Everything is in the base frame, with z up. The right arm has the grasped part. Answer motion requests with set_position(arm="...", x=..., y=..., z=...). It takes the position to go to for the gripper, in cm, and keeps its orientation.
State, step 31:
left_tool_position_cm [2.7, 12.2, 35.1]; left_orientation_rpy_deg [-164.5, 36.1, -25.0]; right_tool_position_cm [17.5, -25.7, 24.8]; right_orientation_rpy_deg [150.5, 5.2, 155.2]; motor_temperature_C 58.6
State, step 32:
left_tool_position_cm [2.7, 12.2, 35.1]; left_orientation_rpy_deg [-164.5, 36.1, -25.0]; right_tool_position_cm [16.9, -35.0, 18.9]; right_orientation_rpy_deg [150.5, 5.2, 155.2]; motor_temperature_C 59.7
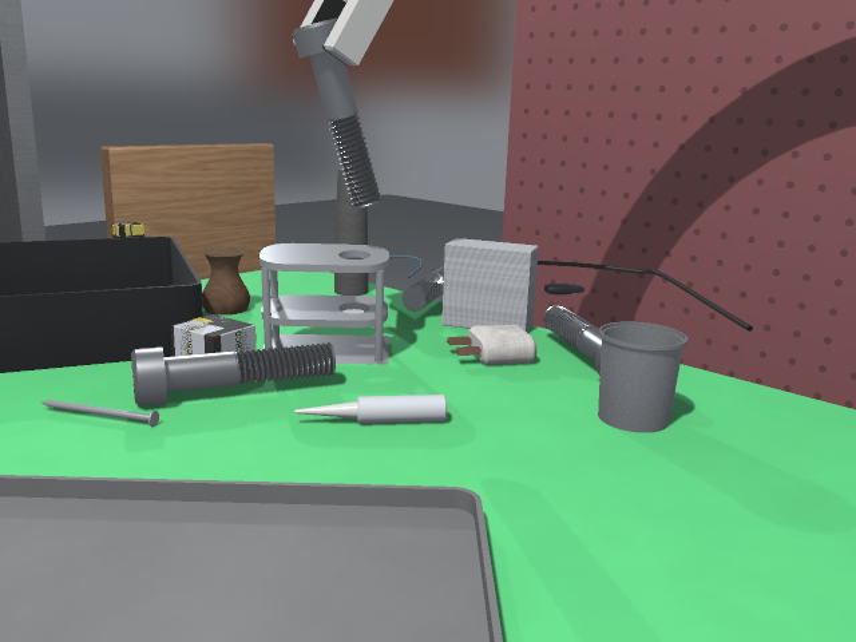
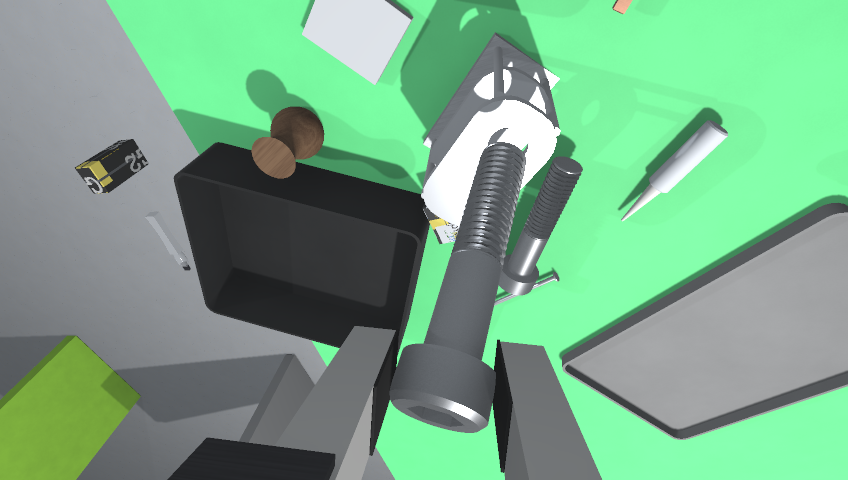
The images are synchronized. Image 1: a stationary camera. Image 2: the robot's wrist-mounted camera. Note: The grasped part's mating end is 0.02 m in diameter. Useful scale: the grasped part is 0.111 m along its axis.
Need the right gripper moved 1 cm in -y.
set_position(arm="right", x=16.9, y=-36.0, z=18.9)
